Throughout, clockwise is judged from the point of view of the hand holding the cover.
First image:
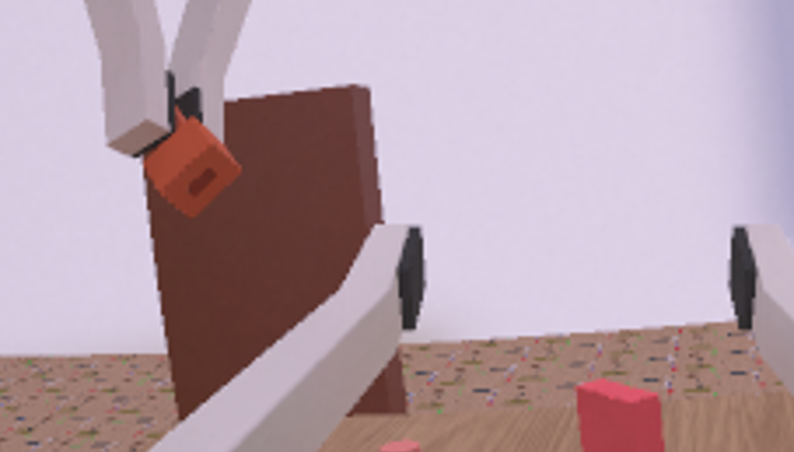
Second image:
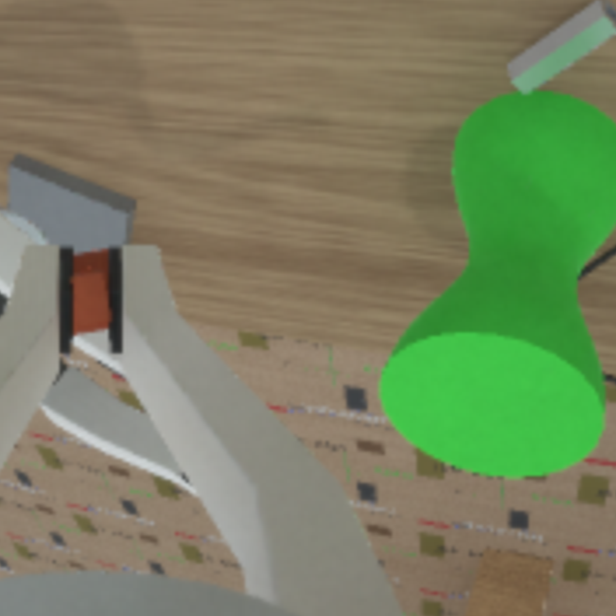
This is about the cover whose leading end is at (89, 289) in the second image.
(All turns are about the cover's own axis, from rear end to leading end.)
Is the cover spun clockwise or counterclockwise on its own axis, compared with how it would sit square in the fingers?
Counterclockwise
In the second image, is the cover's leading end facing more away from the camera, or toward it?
Away
